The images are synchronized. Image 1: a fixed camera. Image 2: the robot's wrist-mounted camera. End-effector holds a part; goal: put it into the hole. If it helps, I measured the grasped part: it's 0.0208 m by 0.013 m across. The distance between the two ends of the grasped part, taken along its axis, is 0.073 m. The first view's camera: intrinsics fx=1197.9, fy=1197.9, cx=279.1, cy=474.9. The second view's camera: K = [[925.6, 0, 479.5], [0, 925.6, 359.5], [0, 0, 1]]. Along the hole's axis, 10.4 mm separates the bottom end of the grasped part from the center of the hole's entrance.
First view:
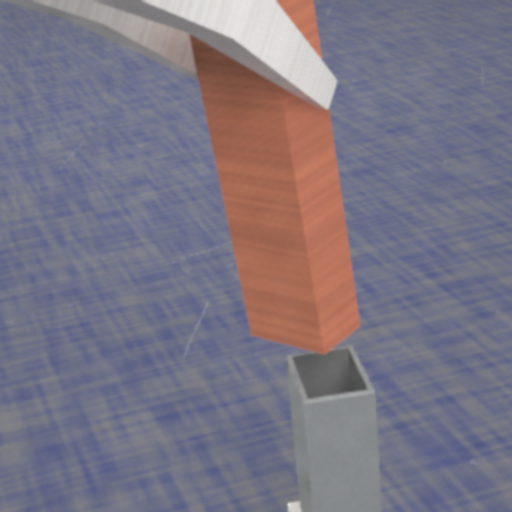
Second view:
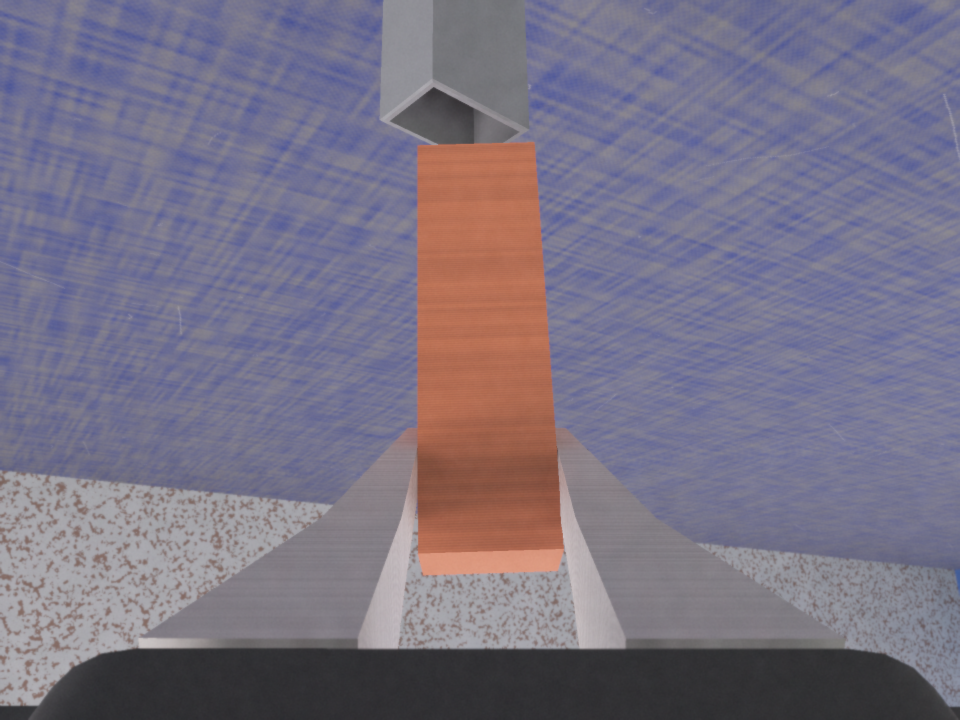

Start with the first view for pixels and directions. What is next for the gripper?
Tilt the part's rear end 4° right and 4° to the far side, pivoting on its tip. Twist it 41° clockwise, as seen from its rear end. Move the part 4.4 mm right and 0.8 mm to the near side. Then slide it straight in.
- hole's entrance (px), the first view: (328, 372)
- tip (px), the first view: (305, 330)
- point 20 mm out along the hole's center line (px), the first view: (322, 290)
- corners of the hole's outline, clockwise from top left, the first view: (291, 356), (348, 348), (368, 389), (307, 398)
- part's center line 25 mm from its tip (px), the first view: (286, 226)
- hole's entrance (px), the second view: (455, 126)
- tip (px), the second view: (476, 166)
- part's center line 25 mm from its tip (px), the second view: (480, 283)
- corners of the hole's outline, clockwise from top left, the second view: (389, 121), (433, 86), (519, 131), (474, 161)
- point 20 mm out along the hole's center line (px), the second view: (455, 219)
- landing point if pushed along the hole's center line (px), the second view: (475, 119)
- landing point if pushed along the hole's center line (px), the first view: (308, 372)
